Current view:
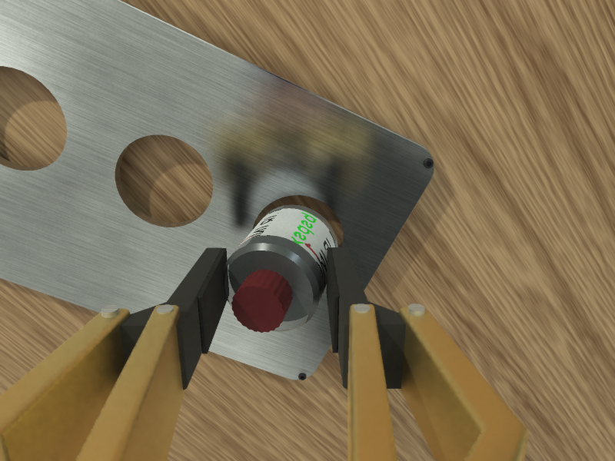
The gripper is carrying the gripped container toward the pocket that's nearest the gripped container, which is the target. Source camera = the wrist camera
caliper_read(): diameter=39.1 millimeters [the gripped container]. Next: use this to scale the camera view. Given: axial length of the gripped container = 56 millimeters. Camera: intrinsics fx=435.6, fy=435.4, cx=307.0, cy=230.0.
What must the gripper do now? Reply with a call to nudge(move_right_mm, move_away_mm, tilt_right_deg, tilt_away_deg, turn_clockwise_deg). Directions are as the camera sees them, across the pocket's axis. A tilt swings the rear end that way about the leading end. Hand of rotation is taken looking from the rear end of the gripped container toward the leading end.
nudge(0.1, -0.1, 14, -1, 0)

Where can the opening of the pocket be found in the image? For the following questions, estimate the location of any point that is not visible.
(297, 238)

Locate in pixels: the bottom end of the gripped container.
(297, 242)

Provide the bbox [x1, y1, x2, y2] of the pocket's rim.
[251, 195, 343, 277]

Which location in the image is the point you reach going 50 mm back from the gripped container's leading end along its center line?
(262, 300)

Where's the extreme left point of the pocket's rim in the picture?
(251, 236)

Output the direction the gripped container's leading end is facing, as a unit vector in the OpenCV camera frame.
[0.23, -0.40, 0.89]

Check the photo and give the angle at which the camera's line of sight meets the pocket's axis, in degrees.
25°

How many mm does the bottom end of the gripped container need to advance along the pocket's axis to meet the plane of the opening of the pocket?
4 mm

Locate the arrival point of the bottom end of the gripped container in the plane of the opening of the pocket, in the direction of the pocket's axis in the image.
(297, 238)

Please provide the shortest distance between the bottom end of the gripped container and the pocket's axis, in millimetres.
0 mm
